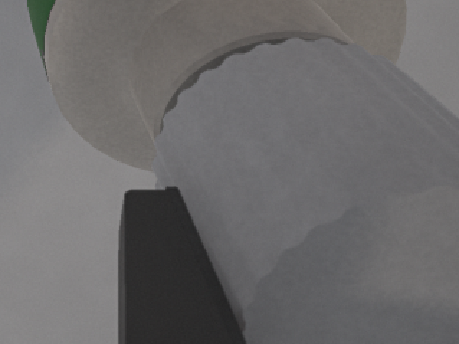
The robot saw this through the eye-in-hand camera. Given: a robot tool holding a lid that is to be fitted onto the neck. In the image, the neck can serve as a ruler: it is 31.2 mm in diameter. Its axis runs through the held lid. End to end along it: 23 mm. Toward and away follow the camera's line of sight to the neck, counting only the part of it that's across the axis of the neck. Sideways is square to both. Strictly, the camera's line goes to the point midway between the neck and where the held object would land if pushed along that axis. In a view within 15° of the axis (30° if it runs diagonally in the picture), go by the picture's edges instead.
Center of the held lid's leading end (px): (288, 154)
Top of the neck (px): (269, 123)
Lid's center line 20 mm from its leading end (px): (401, 301)
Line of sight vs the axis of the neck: 52°
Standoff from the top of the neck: 5 mm
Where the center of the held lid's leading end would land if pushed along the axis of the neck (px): (268, 123)
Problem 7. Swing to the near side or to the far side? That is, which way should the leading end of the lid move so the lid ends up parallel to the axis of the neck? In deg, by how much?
Near side, 5°
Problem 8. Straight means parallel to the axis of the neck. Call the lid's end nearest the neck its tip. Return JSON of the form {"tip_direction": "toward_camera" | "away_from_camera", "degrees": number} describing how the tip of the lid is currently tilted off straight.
{"tip_direction": "away_from_camera", "degrees": 5}
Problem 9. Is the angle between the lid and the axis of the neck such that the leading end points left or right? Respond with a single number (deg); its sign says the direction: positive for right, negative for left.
-4
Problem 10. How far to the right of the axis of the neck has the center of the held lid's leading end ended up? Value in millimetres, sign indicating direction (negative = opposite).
0
